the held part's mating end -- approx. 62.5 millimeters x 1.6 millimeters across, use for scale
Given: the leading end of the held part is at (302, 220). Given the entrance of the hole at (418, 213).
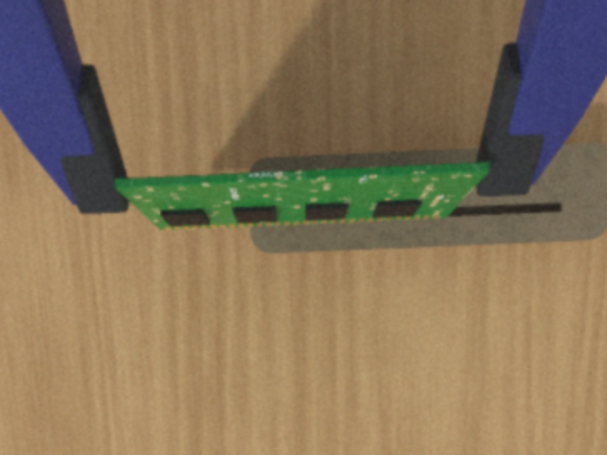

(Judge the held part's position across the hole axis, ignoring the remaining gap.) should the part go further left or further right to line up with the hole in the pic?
further right

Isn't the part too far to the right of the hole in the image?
No

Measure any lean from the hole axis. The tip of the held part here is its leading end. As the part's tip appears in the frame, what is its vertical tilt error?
Tip tilted down

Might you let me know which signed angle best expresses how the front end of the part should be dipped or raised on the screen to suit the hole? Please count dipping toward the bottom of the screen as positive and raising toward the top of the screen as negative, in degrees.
-6.8°

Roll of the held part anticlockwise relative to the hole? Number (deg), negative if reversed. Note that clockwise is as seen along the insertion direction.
0.0

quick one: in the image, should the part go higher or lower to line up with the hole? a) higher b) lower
a

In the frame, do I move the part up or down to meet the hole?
up

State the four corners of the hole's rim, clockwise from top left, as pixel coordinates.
(279, 214), (559, 202), (558, 212), (280, 223)

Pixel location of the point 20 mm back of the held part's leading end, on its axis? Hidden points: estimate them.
(301, 201)

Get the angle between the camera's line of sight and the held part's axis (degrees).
9.8°

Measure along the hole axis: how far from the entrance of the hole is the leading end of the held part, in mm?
Unclear when looking along the axis: about 0 to 6 mm. A look from the side would settle it.

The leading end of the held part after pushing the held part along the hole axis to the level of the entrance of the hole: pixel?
(302, 221)

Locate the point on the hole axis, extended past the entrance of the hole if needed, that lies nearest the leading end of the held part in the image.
(420, 212)

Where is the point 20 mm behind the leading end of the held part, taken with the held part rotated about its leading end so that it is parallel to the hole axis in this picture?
(302, 214)
